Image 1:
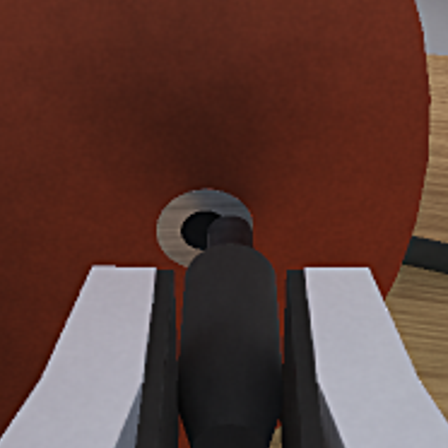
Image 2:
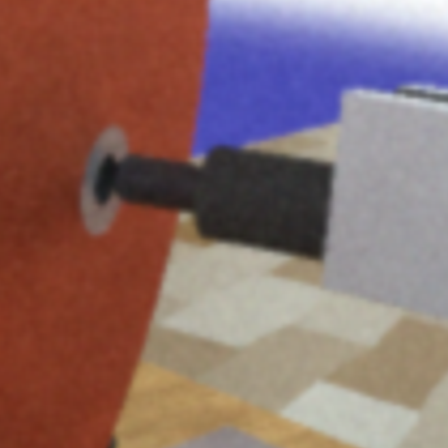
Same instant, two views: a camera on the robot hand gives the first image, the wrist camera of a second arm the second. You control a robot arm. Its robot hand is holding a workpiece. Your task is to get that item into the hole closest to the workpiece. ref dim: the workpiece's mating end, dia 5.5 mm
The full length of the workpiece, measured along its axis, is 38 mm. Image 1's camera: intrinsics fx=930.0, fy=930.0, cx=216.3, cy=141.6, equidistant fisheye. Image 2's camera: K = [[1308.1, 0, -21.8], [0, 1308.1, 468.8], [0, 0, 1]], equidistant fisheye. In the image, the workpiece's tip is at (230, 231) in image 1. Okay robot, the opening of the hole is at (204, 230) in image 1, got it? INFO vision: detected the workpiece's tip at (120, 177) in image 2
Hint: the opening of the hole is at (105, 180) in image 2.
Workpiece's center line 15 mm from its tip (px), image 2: (248, 198)
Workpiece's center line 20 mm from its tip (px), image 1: (230, 331)
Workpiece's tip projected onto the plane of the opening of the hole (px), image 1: (230, 228)
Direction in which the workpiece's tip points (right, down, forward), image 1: [0.01, -0.44, 0.90]
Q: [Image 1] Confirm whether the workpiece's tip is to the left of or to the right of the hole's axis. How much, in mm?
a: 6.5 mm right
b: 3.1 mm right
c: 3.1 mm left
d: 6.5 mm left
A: b
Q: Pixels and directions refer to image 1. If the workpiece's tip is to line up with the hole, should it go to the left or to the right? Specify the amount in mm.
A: 3.1 mm left
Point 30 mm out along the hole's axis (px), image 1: (218, 405)
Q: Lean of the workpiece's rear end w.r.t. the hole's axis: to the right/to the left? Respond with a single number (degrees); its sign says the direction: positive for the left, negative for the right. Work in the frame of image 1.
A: 4
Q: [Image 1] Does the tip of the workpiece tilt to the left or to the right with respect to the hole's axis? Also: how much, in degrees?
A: 4° right
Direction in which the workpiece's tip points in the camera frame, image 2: [-0.84, -0.24, 0.49]
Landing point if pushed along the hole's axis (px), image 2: (117, 176)
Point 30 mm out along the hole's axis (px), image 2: (376, 240)
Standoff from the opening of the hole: 0.5 mm
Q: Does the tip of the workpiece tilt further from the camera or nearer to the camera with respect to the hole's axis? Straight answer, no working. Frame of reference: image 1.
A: Further
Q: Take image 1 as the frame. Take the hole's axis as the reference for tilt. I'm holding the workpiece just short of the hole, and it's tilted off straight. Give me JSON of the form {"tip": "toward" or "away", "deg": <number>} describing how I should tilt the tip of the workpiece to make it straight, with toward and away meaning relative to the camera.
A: {"tip": "toward", "deg": 3}
